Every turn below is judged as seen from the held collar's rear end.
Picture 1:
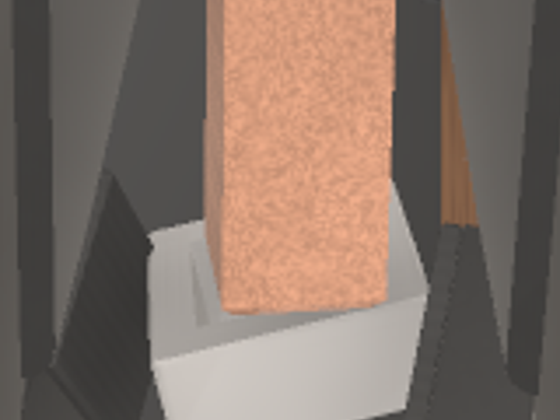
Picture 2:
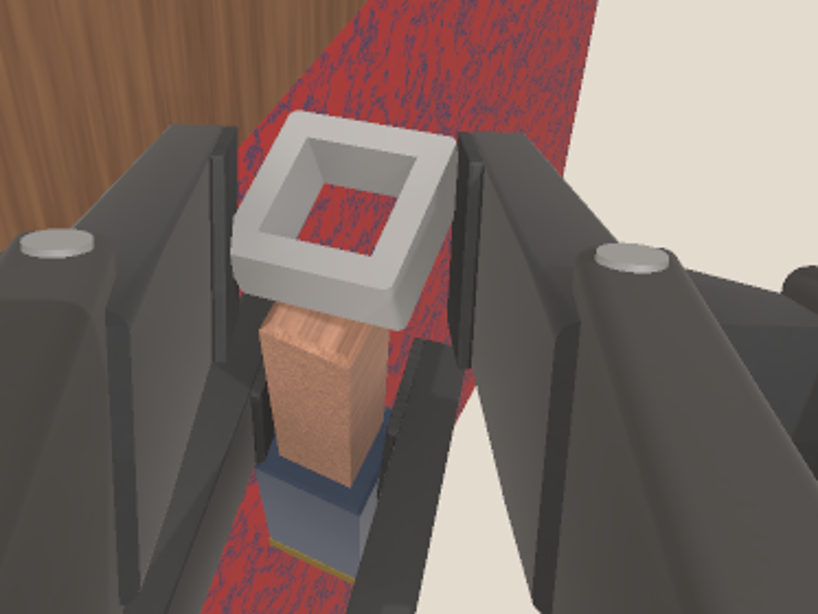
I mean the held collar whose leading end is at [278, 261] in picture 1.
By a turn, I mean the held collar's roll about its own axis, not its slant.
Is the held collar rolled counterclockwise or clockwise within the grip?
clockwise
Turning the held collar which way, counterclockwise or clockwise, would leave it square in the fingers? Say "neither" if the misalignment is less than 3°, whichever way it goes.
counterclockwise
